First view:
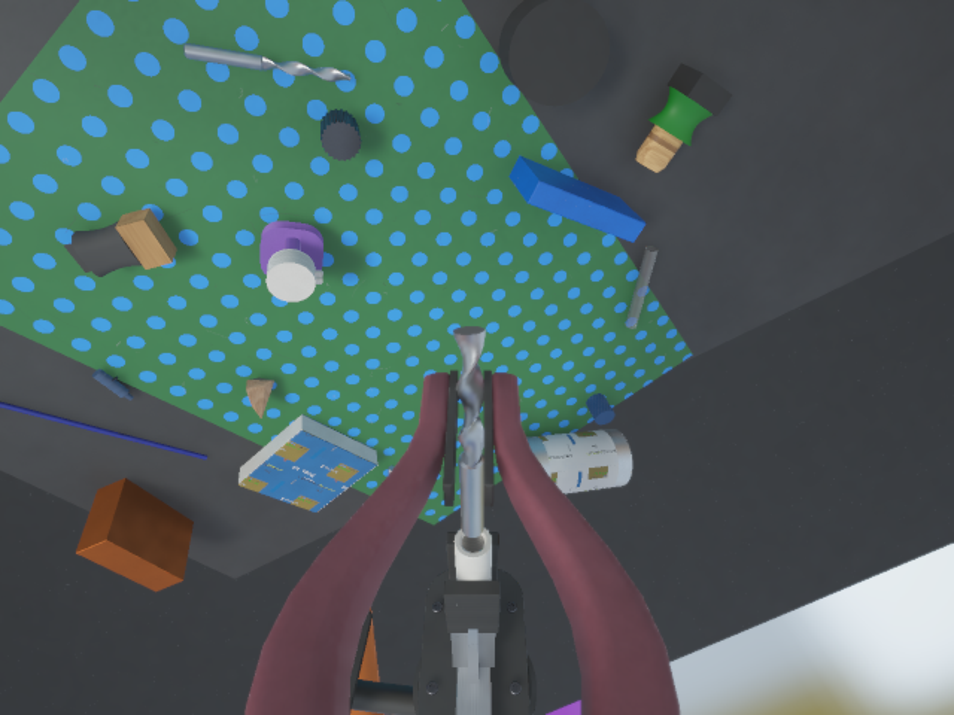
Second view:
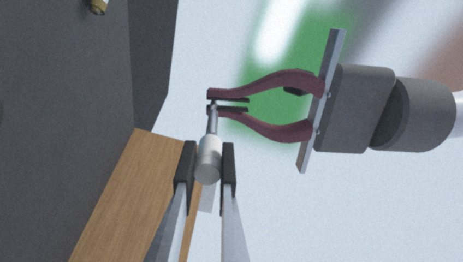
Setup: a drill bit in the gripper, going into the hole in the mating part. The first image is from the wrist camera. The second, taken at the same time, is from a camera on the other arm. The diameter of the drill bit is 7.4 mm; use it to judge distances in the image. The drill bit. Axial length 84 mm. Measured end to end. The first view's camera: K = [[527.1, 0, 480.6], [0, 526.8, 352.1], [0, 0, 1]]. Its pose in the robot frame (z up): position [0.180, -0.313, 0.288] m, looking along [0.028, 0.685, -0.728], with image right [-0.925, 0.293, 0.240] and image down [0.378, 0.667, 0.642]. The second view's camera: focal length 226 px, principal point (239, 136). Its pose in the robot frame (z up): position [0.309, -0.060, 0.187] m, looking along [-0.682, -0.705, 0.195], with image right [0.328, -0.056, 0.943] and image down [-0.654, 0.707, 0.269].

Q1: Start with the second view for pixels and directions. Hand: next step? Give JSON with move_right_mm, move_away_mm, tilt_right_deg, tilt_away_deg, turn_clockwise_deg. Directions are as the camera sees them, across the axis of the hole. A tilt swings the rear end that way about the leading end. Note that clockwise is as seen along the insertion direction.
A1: {"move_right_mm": 0.0, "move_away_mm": 0.1, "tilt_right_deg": 0, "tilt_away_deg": 0, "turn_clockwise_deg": 0}
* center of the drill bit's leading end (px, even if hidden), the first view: (472, 528)
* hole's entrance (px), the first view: (473, 540)
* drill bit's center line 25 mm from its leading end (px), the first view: (471, 483)
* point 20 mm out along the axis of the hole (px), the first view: (472, 507)
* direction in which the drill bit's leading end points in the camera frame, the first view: [0.00, 0.76, 0.65]
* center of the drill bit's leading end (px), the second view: (211, 137)
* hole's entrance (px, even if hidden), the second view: (210, 143)
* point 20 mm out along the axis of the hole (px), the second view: (212, 128)
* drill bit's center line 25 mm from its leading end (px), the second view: (212, 120)
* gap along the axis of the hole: 0.0074 m
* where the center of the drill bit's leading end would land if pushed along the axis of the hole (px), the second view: (210, 143)
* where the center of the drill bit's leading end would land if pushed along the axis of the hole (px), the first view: (472, 540)
